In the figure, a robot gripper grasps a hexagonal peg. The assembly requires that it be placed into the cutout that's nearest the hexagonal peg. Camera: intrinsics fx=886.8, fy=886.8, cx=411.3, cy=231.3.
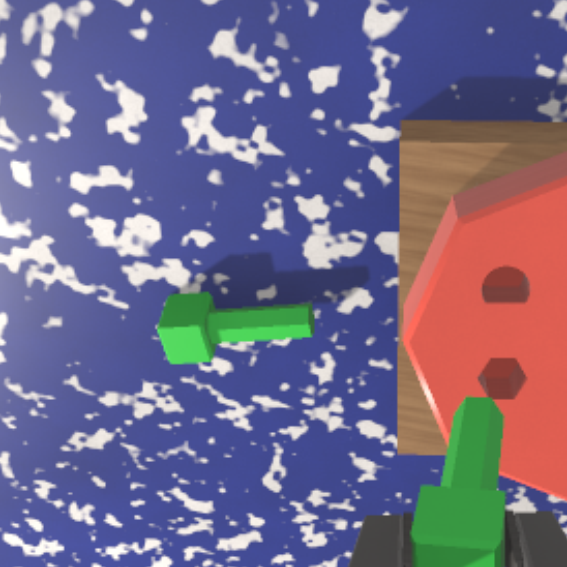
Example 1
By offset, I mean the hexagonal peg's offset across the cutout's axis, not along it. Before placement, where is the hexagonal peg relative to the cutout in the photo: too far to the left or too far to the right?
It's too far to the left.
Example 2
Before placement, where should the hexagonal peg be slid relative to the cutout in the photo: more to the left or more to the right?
It should be slid more to the right.
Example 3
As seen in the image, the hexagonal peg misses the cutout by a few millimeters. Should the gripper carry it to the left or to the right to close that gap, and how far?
To the right, 6.7 mm
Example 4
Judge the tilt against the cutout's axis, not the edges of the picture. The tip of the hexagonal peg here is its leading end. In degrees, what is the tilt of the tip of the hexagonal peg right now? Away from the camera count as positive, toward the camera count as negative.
-9.4°
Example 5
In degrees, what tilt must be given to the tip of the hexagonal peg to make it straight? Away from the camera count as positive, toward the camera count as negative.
+9.4°
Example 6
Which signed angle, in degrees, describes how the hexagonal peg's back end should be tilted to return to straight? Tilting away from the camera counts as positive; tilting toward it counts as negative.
-9.4°
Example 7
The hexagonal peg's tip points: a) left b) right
b
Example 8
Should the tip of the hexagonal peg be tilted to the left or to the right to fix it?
The tip should be tilted to the left.
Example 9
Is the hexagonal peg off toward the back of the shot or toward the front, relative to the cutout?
Toward the front
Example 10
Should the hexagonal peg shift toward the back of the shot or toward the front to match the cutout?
Toward the back
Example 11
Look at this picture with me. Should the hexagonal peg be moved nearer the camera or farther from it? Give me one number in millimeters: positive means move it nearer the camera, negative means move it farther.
-2.9 mm
